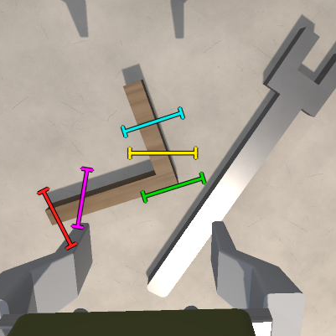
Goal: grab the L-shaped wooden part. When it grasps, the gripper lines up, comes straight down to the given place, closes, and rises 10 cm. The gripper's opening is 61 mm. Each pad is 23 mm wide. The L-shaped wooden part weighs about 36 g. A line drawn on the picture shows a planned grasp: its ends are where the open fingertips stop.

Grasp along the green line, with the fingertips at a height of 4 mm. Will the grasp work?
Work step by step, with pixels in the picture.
Open fingertips: [144, 196] and [202, 178]
Way in: a finger hits the L-shaped wooden part at [137, 191].
Answer: No
